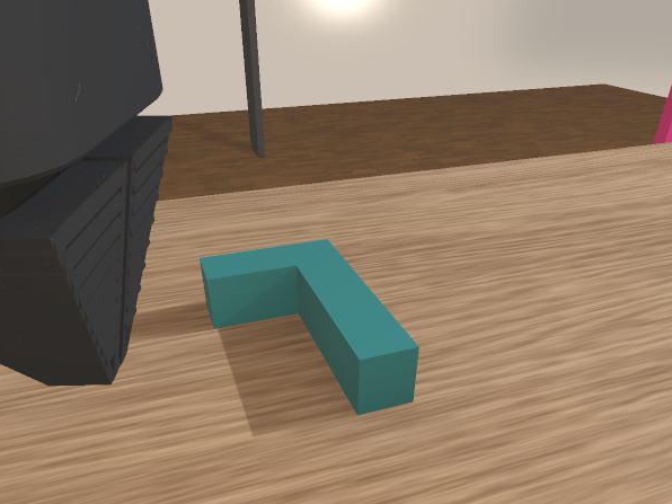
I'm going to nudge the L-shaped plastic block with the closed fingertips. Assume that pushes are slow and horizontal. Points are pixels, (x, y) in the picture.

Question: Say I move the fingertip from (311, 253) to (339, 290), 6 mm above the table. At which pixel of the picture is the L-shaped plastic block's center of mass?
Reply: (312, 305)

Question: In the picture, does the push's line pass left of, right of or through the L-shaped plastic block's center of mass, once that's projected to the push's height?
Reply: Right of it

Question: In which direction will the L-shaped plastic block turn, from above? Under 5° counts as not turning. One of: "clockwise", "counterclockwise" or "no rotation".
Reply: clockwise
